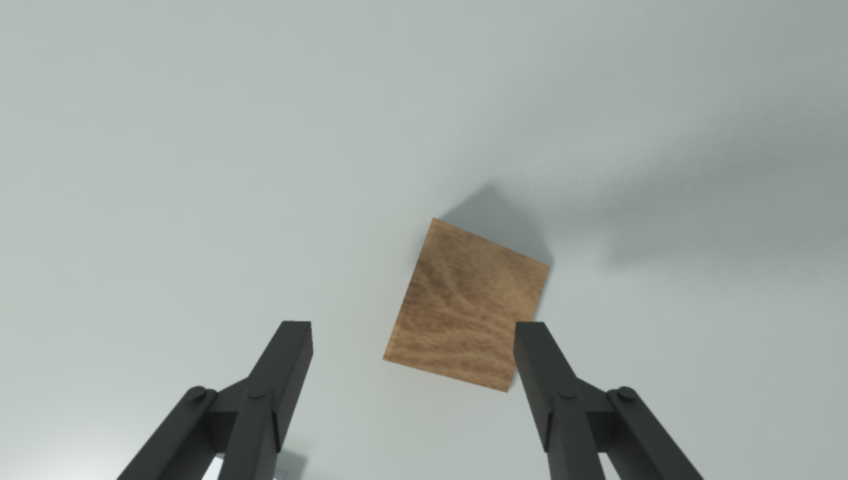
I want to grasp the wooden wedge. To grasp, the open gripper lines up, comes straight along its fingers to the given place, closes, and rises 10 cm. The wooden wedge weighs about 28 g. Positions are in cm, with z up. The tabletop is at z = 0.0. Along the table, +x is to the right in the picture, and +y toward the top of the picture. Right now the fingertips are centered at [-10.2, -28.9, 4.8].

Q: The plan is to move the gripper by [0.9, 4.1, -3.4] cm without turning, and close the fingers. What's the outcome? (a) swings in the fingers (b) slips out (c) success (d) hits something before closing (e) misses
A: b

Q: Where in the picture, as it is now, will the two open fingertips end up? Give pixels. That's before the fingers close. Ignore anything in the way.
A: [353, 223] and [517, 224]
